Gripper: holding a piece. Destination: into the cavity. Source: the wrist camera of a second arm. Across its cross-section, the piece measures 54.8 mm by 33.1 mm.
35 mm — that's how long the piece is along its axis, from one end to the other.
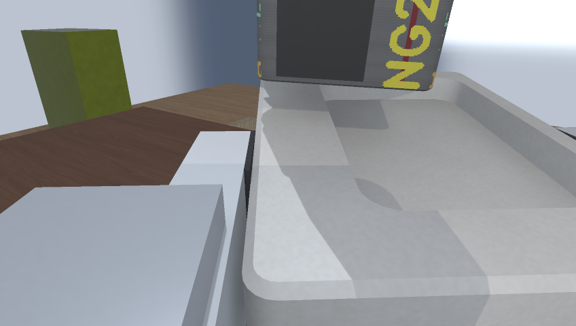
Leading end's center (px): (340, 52)
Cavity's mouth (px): (427, 119)
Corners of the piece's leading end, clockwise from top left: (289, 29), (391, 35), (431, 91), (258, 80)
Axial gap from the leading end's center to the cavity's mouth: 9 mm
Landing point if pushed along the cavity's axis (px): (338, 87)
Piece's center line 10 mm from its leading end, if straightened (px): (344, 9)

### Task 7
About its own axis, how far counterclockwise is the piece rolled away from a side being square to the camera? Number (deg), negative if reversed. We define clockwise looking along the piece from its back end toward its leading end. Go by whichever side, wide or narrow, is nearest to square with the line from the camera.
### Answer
2

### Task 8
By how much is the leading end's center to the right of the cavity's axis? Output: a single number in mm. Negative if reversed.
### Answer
-21

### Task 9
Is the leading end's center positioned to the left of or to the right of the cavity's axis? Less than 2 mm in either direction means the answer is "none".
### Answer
Left

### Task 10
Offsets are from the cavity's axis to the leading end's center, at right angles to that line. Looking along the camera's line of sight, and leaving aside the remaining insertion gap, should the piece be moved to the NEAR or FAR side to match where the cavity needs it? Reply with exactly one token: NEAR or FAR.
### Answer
NEAR

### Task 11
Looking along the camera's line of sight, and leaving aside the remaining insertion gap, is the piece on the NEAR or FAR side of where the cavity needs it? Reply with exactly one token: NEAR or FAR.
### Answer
FAR

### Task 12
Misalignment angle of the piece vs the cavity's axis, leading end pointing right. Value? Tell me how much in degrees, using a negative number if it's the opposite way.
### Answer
-2

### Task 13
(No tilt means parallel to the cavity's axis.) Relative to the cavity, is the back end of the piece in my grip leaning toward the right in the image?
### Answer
Yes

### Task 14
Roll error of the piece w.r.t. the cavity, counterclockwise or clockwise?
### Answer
Clockwise
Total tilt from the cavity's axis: 2°
